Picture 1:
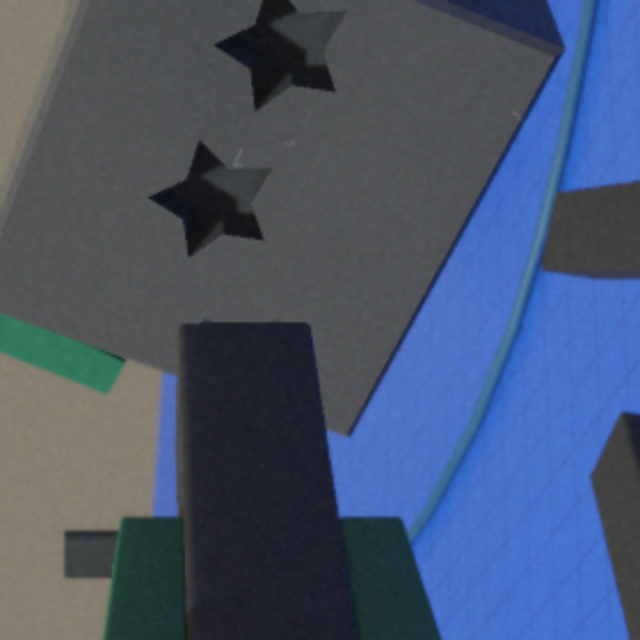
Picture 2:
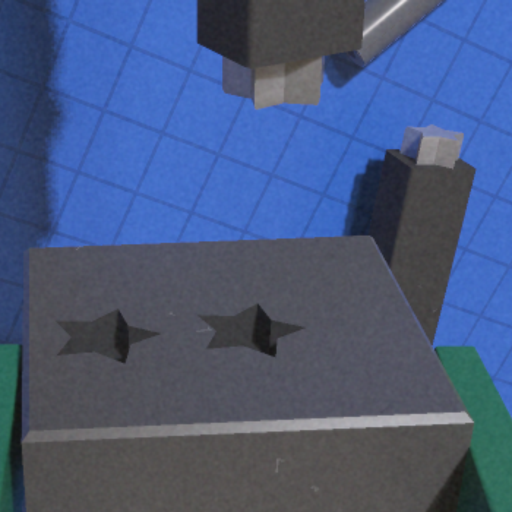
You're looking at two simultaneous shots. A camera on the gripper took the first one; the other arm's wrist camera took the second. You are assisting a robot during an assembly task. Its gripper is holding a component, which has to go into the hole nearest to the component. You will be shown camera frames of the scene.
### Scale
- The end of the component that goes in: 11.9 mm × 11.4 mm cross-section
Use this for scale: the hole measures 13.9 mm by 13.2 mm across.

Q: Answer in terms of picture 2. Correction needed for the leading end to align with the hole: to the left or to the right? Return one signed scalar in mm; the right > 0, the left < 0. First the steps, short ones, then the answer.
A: Leading end at [276, 94], hole at [248, 330]
Gap along the axis ≈ 28.7 mm
Pushed straight in, it lands at [263, 315]
Its miss has a component of 13.8 px to the right
Scale that way ≈ 7.98 px/mm
Offset = 13.8 / 7.98 = 1.7 mm
Answer: -1.7
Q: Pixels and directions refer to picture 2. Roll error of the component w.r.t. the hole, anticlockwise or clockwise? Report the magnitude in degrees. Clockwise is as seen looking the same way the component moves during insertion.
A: anticlockwise, 21°
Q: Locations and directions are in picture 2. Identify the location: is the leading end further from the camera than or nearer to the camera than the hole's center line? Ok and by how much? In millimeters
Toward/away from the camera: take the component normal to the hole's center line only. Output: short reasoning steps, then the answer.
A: Picture 2: leading end at [276, 94], hole at [248, 330]
Picture 1: leading end at [239, 362], hole at [214, 201]
Let g be the gap along the axis, d the offset away from picture 2's camera, and s the offset to the right in picture 2
s ≈ 1.7 mm
In picture 2 it looks 27.0 mm out along the axis: 0.87 g + 0.49 d = 27.0
In picture 1 it looks 2.4 mm across the axis (right is positive): 0.83 d - 0.55 s = 2.4
Solving: g = 28.8 mm, d = 4.0 mm
Answer: further, 4.0 mm
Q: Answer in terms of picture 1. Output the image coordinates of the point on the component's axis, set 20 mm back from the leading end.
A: [248, 471]
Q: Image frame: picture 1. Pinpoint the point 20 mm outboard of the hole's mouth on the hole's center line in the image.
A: [214, 287]
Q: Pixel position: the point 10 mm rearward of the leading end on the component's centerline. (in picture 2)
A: [279, 4]
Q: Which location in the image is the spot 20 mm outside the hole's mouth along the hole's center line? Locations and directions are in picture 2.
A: [256, 179]
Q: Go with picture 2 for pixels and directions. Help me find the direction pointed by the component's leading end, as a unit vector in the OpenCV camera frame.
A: [0.04, 0.84, 0.53]
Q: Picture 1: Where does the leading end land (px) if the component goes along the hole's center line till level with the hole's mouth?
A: [236, 232]
